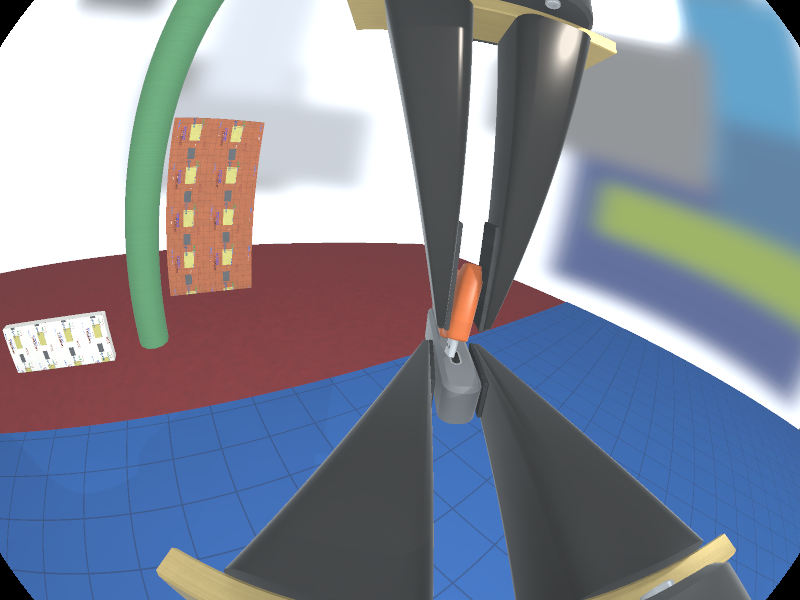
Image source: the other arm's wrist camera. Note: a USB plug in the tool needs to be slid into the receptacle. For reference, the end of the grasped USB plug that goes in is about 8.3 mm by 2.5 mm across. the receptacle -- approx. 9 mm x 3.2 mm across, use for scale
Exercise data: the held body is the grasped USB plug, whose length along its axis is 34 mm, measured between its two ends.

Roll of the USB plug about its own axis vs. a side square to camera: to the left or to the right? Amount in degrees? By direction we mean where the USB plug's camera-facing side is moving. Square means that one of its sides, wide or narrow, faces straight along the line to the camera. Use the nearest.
15 degrees right
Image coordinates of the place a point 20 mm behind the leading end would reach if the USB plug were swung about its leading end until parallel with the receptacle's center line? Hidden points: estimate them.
[456, 305]
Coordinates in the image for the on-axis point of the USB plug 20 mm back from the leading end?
[462, 303]
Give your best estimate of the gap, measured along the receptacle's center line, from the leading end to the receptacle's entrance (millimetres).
1.7
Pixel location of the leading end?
[448, 354]
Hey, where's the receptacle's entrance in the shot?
[454, 357]
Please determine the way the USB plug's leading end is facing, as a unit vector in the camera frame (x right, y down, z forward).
[-0.24, 0.97, 0.06]
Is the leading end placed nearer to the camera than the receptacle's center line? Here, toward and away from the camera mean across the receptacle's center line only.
Yes
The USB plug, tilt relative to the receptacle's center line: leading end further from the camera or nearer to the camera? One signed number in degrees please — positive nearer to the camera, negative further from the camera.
19
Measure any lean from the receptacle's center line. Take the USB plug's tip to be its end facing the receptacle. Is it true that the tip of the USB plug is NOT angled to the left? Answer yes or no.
no
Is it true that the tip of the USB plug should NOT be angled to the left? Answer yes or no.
yes
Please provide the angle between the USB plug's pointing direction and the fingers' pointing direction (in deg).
20
